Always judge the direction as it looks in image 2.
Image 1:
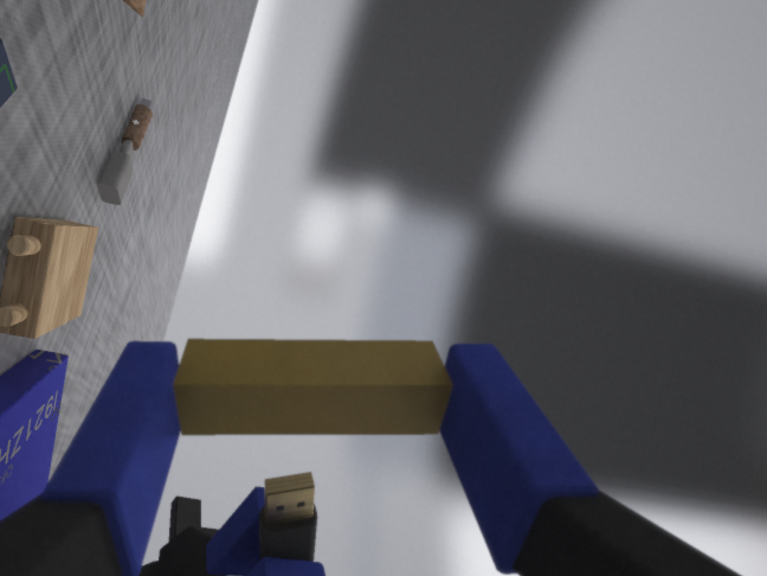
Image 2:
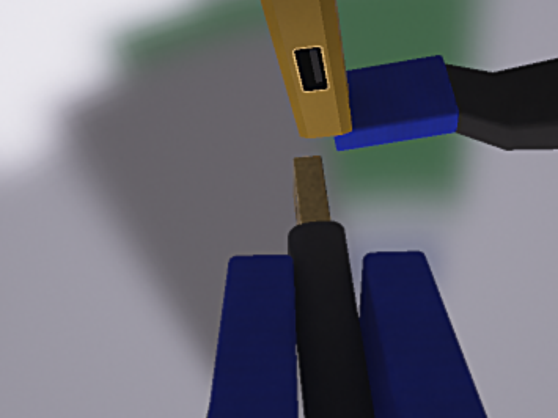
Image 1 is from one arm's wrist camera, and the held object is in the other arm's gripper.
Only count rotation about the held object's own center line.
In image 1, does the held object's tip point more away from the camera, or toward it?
Toward
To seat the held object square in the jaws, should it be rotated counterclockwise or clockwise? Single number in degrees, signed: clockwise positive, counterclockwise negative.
0
